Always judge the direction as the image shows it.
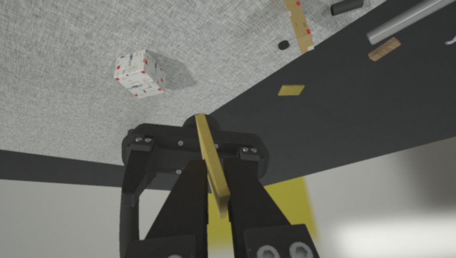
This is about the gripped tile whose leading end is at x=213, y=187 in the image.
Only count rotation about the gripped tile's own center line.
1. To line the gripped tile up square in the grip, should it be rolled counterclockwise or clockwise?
Clockwise
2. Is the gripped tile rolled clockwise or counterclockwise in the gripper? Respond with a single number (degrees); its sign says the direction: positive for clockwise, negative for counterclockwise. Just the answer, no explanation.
-13
